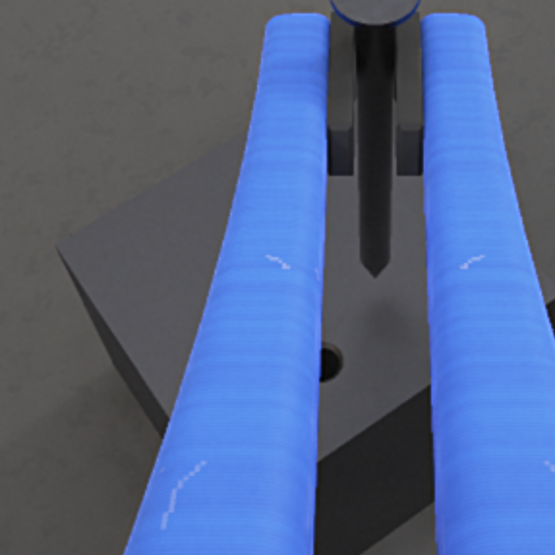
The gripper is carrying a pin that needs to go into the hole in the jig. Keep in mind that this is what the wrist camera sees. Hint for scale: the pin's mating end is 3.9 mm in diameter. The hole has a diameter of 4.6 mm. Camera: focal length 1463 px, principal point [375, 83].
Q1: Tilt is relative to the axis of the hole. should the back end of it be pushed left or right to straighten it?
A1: left
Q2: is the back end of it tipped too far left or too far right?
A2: right
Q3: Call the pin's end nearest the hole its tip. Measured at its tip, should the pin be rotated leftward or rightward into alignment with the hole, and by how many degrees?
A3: Rightward, 4°
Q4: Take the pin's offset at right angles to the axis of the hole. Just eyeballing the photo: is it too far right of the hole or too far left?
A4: It's too far right.
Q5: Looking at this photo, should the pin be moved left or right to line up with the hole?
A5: It should be moved left.
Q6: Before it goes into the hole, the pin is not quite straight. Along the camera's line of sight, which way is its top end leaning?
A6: Toward the camera
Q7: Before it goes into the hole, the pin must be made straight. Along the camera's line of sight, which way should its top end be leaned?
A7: Away from the camera
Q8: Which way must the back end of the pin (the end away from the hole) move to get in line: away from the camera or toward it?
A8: Away from the camera
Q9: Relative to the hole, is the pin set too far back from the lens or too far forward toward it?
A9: Too far back from the lens, 8.6 mm.
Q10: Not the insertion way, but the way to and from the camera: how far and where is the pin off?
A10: 8.6 mm too far from the camera
